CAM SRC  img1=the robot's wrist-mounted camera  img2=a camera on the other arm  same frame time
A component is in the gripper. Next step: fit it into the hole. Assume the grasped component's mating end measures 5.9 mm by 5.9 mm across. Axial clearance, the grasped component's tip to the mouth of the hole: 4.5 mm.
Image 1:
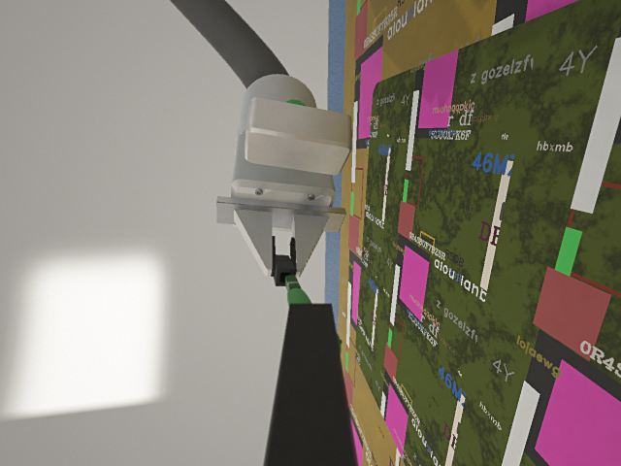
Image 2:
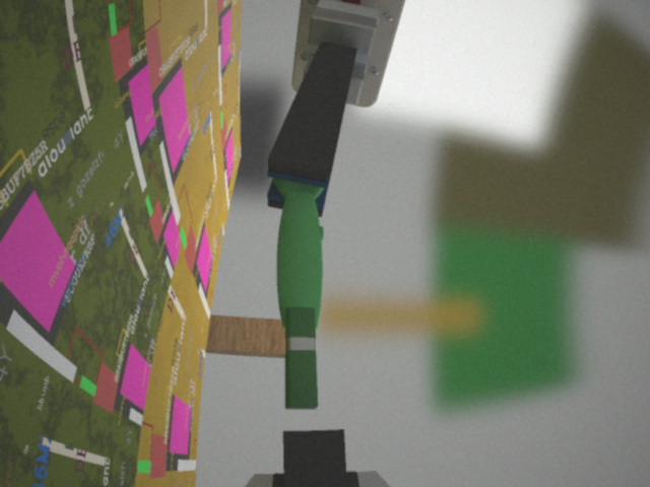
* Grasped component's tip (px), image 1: [290, 280]
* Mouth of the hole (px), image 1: [285, 277]
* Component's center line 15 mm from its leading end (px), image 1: [294, 290]
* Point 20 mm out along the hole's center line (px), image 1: [290, 290]
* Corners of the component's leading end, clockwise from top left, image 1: [284, 275], [295, 274], [295, 285], [285, 285]
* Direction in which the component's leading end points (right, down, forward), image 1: [-0.19, -0.18, 0.97]
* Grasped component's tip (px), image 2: [301, 408]
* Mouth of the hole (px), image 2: [313, 431]
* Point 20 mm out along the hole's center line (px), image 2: [310, 330]
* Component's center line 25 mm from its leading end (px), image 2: [299, 288]
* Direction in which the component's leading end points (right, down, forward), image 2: [0.04, 0.83, -0.56]
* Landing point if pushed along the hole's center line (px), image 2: [301, 431]
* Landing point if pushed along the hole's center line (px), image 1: [289, 277]
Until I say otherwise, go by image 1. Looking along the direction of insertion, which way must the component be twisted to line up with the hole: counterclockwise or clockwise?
clockwise
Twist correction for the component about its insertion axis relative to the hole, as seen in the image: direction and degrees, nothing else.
clockwise 6.3°
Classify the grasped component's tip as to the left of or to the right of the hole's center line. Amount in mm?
2 mm right
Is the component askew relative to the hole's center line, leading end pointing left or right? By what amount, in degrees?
0.0 deg
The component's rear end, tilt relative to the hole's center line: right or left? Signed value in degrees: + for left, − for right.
0.0
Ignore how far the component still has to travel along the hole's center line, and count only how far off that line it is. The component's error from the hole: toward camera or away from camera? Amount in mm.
Away from camera, 1 mm.
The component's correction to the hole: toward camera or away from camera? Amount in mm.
Toward camera, 1 mm.
